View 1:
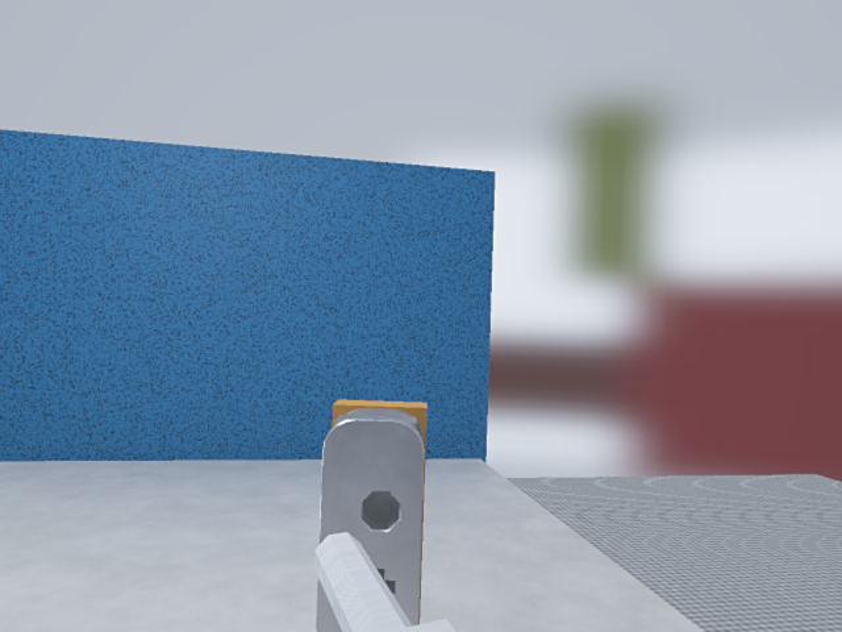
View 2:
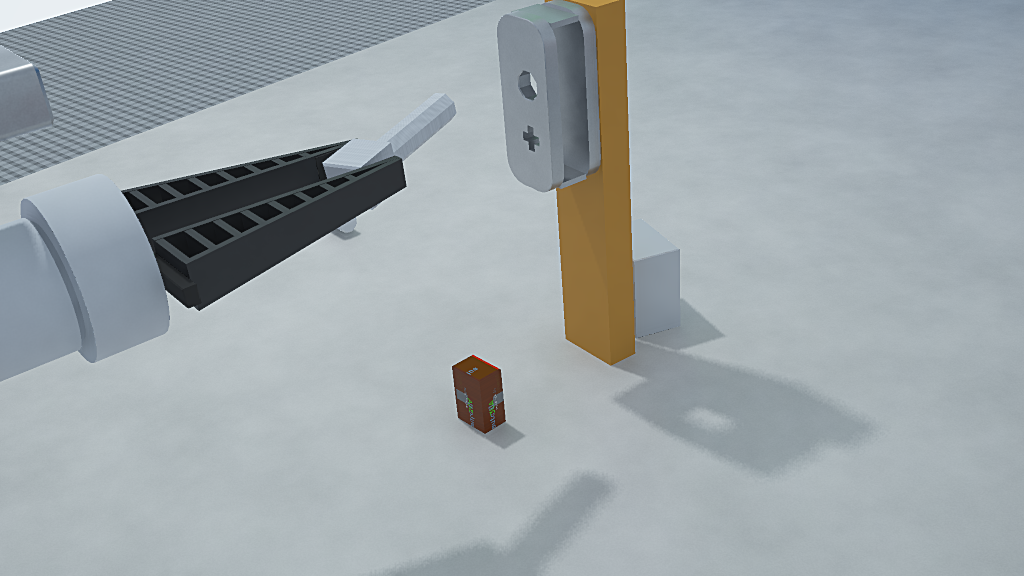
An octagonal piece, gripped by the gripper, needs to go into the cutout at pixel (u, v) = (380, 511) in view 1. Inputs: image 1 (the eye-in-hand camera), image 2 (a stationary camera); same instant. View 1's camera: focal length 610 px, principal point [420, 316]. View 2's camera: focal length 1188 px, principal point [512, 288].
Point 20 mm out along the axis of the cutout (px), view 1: [376, 528]
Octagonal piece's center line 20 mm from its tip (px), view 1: [354, 587]
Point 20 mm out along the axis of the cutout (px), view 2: [495, 96]
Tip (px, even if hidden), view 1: [336, 554]

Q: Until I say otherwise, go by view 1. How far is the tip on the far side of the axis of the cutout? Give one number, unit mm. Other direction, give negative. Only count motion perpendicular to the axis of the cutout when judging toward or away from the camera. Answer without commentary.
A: 3.3
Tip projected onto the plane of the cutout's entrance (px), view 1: [352, 512]
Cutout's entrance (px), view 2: [527, 85]
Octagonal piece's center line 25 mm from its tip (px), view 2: [416, 128]
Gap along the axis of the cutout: 43.7 mm
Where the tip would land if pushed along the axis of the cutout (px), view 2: [514, 82]
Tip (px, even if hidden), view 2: [444, 105]
